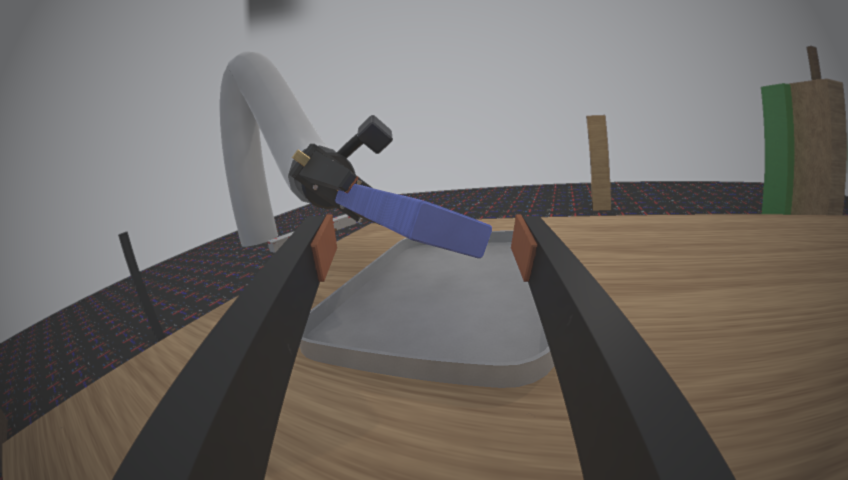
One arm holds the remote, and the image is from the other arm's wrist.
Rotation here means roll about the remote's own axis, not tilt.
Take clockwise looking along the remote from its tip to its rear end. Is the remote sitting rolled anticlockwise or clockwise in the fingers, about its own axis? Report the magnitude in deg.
anticlockwise, 17 degrees
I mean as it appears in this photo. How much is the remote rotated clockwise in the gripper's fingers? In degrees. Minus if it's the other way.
-17
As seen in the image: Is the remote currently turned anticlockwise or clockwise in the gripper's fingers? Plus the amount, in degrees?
anticlockwise, 17 degrees
